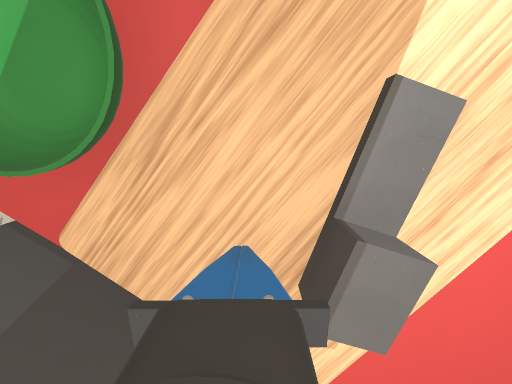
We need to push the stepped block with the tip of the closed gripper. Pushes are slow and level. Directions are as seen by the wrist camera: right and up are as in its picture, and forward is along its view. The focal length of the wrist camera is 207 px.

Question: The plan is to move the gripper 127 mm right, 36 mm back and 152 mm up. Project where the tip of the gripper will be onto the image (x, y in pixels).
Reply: (451, 8)

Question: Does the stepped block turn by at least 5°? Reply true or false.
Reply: false

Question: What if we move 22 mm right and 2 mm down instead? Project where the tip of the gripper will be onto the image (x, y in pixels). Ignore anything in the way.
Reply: (269, 251)
